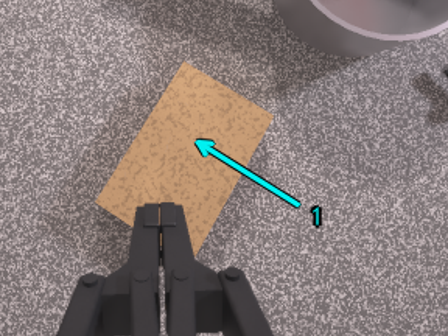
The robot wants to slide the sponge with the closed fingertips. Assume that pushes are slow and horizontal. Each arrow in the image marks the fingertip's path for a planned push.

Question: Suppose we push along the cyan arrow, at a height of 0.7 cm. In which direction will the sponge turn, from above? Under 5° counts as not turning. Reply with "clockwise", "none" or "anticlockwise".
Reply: anticlockwise
